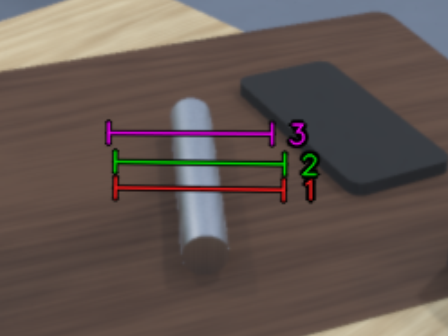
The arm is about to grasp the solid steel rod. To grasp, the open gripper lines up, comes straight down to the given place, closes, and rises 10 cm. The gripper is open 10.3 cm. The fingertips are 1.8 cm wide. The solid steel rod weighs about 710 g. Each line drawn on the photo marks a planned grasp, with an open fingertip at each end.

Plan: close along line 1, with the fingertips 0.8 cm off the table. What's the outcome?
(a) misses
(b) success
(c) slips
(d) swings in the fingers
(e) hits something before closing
b
